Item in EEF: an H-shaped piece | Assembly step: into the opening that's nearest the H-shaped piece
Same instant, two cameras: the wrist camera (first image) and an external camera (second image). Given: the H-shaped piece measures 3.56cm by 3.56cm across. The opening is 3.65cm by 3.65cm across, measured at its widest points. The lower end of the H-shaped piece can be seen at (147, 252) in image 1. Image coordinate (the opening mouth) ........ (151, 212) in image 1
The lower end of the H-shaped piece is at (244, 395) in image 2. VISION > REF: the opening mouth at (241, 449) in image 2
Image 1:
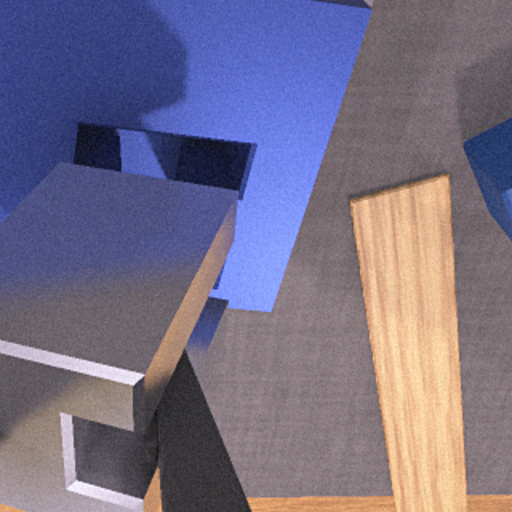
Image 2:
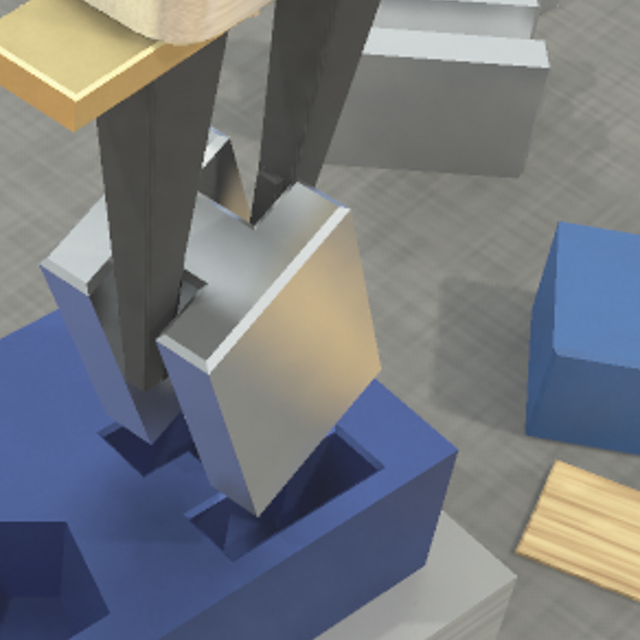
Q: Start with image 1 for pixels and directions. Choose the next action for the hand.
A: Tilt the H-shaped piece's tail end 21° right and 4° to the far side, pivoting on its tip. Twist it 9° clockwise, as seen from its tail end. Move the H-shaped piece 1.7 mm right. Then push it straight in.
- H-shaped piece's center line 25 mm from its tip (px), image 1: (102, 323)
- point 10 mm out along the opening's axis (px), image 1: (154, 237)
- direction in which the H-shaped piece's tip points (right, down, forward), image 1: [0.34, -0.55, 0.77]
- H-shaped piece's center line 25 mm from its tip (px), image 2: (222, 326)
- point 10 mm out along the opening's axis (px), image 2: (247, 413)
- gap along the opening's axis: 15.9 mm
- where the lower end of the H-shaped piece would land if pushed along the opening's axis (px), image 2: (234, 453)
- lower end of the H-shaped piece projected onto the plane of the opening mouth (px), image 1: (143, 211)

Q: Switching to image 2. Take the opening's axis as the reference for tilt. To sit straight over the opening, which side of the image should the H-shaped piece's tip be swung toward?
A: Left
